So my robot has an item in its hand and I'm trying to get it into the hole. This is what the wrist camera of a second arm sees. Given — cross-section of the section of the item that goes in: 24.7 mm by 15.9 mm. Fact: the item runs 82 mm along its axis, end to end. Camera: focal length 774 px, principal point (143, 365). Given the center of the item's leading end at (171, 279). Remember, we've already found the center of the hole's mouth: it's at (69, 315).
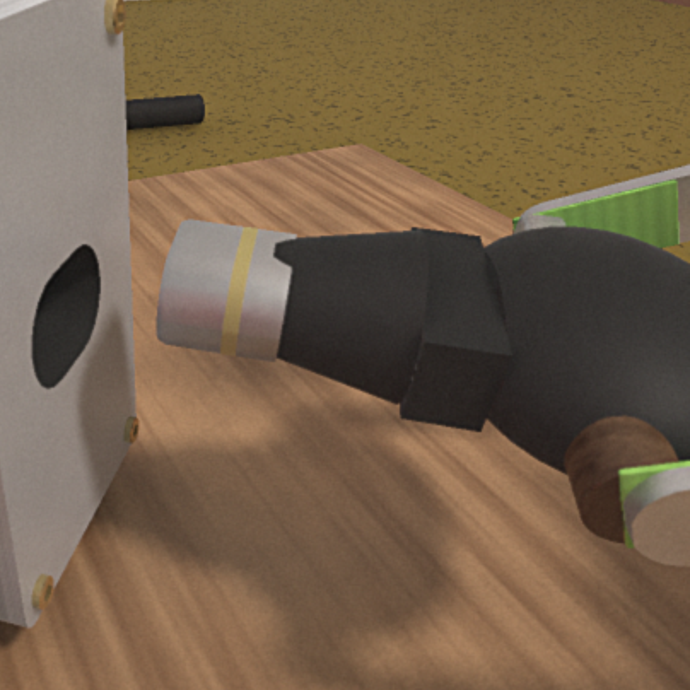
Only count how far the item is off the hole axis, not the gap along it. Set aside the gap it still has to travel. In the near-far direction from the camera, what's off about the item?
It's too far from the camera.
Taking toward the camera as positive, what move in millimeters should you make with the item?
4.6 mm
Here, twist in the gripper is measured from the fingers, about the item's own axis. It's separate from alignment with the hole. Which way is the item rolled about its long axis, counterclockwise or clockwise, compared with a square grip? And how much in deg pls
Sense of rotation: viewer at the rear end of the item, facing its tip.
Counterclockwise, 1°
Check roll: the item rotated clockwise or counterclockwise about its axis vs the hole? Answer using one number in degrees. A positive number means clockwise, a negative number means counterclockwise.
-2
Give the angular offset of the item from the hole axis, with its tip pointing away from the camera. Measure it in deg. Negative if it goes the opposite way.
-7
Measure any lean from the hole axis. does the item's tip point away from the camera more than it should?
no
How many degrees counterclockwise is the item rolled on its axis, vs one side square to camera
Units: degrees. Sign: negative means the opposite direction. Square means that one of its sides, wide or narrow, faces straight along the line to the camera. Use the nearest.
31
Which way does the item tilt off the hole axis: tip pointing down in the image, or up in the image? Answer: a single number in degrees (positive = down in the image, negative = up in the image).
-1
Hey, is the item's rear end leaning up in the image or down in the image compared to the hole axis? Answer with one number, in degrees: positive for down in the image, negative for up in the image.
1
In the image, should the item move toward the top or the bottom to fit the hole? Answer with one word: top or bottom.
bottom
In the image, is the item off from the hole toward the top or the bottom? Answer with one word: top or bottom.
top
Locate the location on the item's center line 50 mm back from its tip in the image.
(492, 328)
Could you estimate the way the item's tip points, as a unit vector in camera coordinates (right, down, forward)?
[-0.97, -0.17, 0.15]
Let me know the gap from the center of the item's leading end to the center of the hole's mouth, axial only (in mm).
14.9 mm
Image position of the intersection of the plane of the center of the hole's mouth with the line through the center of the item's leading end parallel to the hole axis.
(86, 268)
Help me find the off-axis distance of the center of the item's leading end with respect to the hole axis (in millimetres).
9.3 mm
